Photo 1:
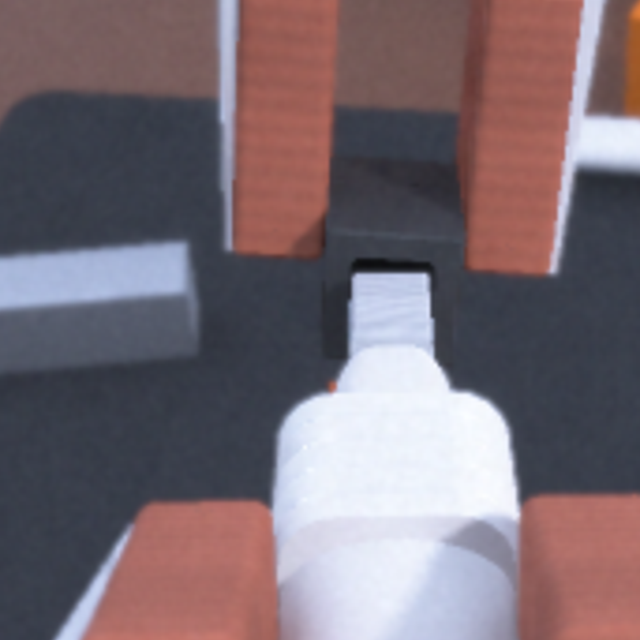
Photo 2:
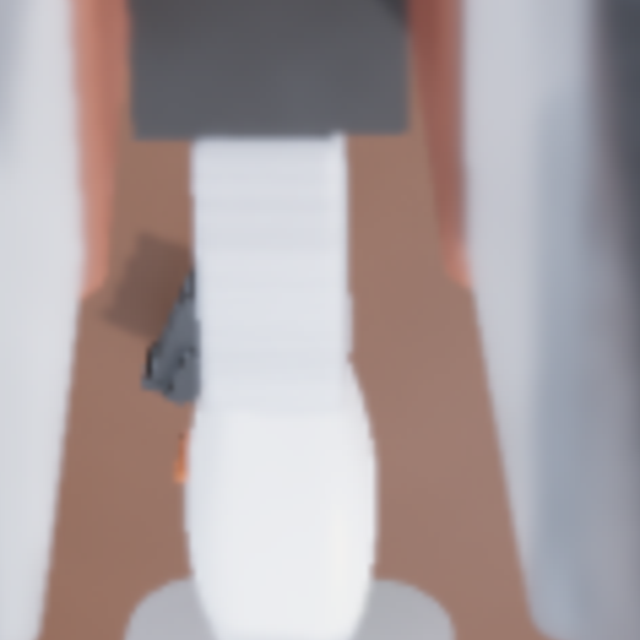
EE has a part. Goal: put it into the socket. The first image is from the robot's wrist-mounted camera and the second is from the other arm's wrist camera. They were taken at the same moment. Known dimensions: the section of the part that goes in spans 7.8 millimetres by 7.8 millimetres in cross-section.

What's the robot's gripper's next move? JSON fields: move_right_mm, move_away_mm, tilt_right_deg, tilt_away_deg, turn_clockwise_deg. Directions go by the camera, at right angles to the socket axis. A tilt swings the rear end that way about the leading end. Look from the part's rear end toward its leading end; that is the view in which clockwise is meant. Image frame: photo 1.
{"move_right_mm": 0.1, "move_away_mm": 0.0, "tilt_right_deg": 0, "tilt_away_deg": 0, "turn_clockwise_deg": 5}
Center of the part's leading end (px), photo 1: [390, 307]
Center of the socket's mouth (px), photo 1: [390, 300]
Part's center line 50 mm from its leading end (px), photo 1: [396, 552]
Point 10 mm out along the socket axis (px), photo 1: [391, 339]
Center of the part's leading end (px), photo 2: [269, 107]
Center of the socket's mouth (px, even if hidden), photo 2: [269, 77]
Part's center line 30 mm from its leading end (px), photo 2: [283, 563]
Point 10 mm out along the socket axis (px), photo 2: [274, 237]
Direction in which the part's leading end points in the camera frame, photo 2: [-0.03, -0.94, -0.35]
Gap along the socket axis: 1.9 mm
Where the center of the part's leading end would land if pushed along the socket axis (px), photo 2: [268, 76]
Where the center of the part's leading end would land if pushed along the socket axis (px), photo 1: [390, 300]
